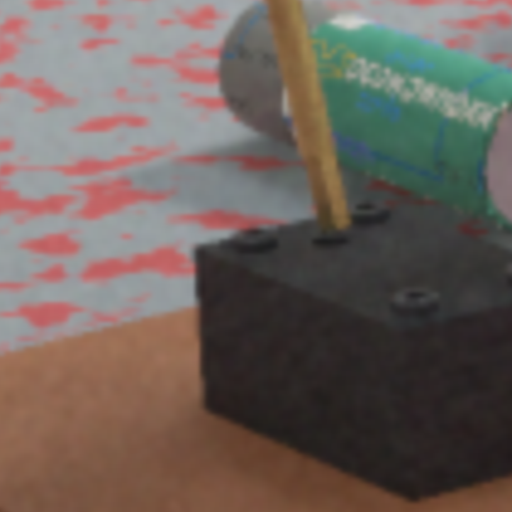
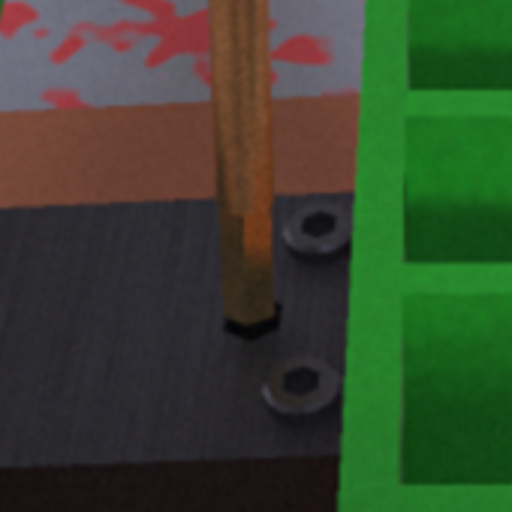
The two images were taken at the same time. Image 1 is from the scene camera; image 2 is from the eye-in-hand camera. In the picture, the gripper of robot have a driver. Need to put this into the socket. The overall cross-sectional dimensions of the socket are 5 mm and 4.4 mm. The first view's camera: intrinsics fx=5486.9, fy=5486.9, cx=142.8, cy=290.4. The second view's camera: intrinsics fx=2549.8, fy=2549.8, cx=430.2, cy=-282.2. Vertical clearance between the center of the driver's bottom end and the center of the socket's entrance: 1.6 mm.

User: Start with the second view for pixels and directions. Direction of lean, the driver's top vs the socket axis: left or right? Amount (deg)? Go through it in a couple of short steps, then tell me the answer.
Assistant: Lower end at (249, 309)
20 mm back along its center line: (241, 81)
If it were straight, that would be at (211, 104)
The difference has a component of 33.8 px right
At about 14.05 px/mm, that's 33.8 / 14.05 = 2.4 mm
Its top leans asin(2.4 / 20) = 7° that way, so its lower end points left
So: 7° right

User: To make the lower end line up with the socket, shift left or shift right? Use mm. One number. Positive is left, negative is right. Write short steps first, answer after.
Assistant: Lower end at (249, 309), socket at (252, 317)
Gap along the axis ≈ 1.6 mm
Pushed straight in, it lands at (251, 324)
Its miss has a component of 2.2 px left
Scale that way ≈ 13.31 px/mm
Offset = 2.2 / 13.31 = 0.2 mm
So: -0.2

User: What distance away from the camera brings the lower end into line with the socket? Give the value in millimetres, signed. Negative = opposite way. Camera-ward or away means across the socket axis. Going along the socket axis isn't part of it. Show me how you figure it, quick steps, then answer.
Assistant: The second view: lower end at (249, 309), socket at (252, 317)
The first view: lower end at (335, 227), socket at (331, 241)
Let g be the gap along the axis, d the offset away from the second view's camera, and s the offset to the right in the second view
s ≈ -0.2 mm
In the second view it looks 0.7 mm out along the axis: 0.72 g + 0.69 d = 0.7
In the first view it looks 1.6 mm out along the axis: 0.96 g - 0.21 d + 0.2 s = 1.6
Solving: g = 1.6 mm, d = -0.6 mm
So: +0.6

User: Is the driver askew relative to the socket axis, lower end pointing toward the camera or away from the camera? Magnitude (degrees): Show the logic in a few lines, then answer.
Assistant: If it were straight, the driver would be seen about 46° from end-on
It's seen about 53° from end-on
Its top leans 53 - 46 = 7° away from the camera, so its lower end points toward the camera
So: 7° toward
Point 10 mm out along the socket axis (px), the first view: (326, 162)
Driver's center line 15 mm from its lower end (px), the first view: (308, 111)
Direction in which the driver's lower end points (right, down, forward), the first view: [0.23, 0.93, 0.28]
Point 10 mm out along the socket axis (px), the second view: (234, 219)
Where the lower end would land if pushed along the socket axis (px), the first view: (335, 240)

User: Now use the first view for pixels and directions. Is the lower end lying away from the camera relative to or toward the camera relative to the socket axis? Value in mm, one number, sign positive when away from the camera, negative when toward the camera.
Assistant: +0.4

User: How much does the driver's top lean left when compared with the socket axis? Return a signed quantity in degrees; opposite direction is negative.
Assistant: +9

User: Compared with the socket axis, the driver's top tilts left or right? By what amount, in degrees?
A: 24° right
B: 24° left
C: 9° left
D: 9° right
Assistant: C
